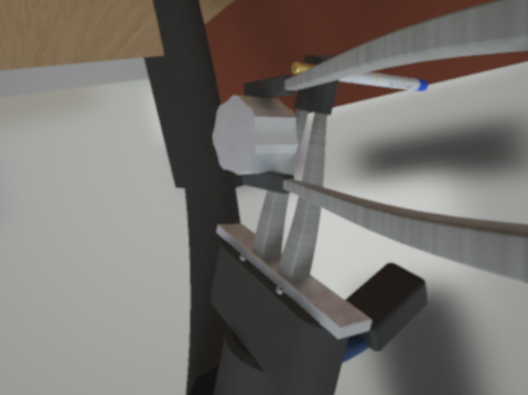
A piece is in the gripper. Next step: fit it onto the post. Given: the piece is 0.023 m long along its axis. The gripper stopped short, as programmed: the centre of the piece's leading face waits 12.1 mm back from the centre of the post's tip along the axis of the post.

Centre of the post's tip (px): x=294, y=67
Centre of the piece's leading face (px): x=272, y=135
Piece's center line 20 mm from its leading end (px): x=239, y=134
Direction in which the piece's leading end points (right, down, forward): [0.86, 0.00, 0.52]
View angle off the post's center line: 48°
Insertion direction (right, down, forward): [0.86, 0.01, 0.51]
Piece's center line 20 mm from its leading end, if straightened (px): x=238, y=134
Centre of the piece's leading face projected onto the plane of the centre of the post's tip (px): x=291, y=135
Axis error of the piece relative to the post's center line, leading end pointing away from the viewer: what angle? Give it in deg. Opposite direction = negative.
1
